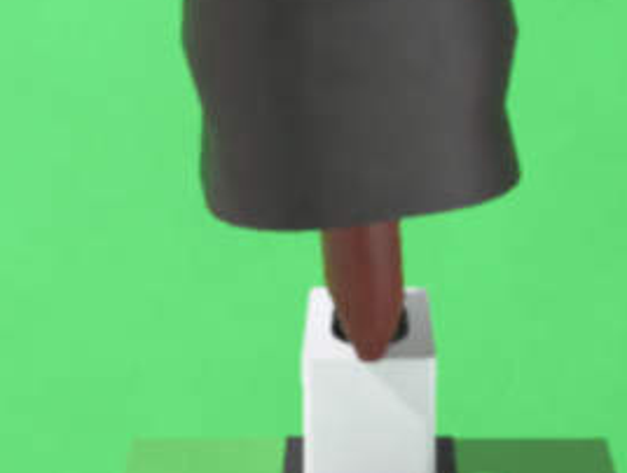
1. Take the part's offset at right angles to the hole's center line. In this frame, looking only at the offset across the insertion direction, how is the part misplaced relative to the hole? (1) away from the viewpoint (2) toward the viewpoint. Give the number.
2

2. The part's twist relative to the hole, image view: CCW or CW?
CCW

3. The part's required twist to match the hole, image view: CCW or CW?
CW

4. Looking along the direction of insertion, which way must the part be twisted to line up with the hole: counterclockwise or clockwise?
clockwise

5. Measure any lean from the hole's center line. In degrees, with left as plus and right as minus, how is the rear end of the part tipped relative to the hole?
+4°
